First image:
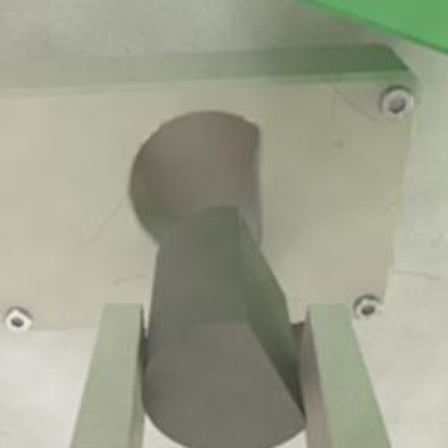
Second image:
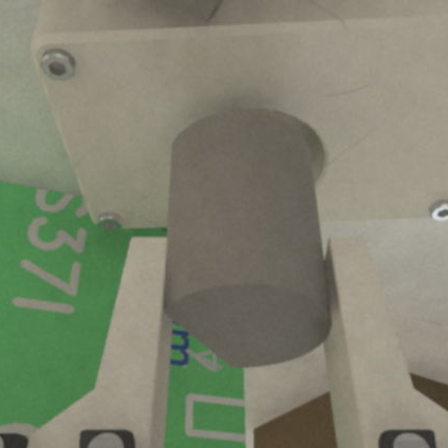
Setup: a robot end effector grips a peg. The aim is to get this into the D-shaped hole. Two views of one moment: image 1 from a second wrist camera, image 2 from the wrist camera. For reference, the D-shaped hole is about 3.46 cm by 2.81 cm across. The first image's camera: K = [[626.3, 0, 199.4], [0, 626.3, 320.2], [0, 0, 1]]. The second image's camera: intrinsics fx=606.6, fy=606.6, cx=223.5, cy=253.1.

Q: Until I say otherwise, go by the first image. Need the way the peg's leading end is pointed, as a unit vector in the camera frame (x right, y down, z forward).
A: [0.01, -0.61, 0.80]
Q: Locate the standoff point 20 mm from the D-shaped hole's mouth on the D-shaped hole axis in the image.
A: (209, 238)
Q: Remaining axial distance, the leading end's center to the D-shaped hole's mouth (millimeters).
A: 12 mm
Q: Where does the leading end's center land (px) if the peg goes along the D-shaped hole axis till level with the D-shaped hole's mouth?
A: (224, 242)
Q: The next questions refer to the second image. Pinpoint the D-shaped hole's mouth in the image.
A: (252, 167)
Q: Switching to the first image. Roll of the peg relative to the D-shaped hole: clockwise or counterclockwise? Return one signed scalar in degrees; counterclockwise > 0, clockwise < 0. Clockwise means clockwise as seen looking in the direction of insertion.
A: 25
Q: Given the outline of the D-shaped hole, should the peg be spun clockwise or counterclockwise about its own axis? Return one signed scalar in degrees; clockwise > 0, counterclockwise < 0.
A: 25
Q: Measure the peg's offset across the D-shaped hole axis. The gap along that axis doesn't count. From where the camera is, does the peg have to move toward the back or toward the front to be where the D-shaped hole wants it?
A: front
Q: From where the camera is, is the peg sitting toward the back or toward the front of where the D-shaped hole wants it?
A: back
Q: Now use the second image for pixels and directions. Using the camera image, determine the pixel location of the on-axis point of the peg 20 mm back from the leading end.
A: (240, 244)
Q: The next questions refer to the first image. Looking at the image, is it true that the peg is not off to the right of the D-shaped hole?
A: No
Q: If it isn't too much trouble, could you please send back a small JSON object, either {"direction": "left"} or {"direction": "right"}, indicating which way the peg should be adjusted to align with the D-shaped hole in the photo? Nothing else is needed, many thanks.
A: {"direction": "left"}
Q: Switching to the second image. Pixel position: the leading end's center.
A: (238, 166)
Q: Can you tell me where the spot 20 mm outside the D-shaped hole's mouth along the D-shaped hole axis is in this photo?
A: (255, 235)
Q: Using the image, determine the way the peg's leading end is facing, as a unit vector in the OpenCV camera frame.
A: [-0.01, -0.82, 0.57]
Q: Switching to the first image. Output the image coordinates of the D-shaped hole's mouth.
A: (209, 192)
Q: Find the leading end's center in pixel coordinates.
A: (225, 269)
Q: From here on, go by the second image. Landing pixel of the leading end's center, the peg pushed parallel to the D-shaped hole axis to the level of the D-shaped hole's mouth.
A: (237, 128)
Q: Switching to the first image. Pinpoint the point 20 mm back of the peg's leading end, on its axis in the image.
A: (228, 327)
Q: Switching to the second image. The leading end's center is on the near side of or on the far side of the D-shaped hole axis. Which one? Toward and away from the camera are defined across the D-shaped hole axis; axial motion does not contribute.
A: Near side
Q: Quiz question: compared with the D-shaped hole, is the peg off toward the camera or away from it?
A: Toward it
